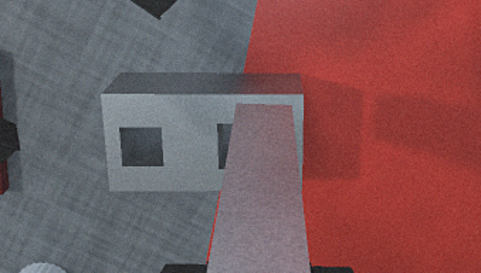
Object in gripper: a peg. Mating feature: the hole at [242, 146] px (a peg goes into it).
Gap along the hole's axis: 30 mm

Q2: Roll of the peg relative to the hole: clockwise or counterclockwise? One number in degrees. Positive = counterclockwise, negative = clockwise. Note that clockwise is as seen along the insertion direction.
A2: -2.0

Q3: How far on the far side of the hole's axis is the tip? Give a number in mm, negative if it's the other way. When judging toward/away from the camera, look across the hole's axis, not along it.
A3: -18
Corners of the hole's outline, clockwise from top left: [217, 123], [266, 123], [266, 168], [218, 169]
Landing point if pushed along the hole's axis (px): [264, 101]
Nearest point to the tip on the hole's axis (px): [238, 180]
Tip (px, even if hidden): [263, 129]
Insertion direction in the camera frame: [-0.05, -0.32, 0.95]

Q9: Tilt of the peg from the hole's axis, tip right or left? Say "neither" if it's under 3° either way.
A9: neither
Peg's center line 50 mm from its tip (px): [261, 200]

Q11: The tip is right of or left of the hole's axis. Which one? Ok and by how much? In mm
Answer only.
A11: Right, 7 mm

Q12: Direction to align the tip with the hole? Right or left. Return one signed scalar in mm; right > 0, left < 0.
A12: -7
